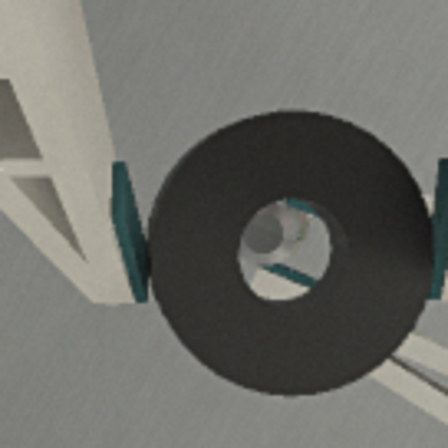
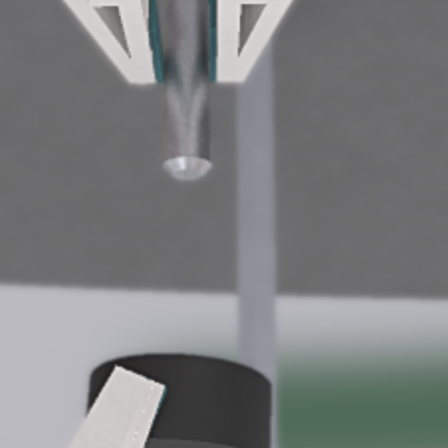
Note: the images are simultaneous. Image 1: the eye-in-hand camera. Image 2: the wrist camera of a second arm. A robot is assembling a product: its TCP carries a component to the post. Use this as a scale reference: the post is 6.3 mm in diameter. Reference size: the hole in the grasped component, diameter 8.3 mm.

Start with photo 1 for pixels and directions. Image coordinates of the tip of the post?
(263, 233)
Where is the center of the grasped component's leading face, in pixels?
(279, 248)
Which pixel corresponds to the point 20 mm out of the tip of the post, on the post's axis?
(254, 243)
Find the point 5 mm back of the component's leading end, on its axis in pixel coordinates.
(286, 251)
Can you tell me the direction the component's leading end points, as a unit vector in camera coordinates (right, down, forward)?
[-0.13, -0.17, 0.98]
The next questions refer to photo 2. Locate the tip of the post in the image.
(187, 174)
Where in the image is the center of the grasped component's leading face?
(181, 382)
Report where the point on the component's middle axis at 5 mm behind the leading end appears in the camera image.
(178, 423)
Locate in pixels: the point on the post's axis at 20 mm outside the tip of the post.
(188, 329)
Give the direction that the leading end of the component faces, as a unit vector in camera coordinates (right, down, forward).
[0.05, -0.87, 0.49]
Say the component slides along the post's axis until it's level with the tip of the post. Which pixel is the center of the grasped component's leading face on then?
(180, 168)
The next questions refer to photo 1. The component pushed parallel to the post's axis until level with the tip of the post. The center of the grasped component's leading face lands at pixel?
(287, 234)
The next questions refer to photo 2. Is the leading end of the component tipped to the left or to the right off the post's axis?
right
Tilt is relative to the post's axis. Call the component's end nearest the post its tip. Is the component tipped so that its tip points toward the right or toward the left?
Its tip points toward the right.
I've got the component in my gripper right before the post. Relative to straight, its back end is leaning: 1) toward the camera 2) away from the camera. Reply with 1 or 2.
1
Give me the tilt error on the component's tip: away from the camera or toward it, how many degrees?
Away from the camera, 7.3°
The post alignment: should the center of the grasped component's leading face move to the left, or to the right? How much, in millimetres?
right, 0.9 mm
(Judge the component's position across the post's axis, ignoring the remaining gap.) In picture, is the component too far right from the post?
No
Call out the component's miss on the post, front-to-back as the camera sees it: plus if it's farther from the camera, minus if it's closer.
-2.1 mm
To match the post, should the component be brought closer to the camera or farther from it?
Farther
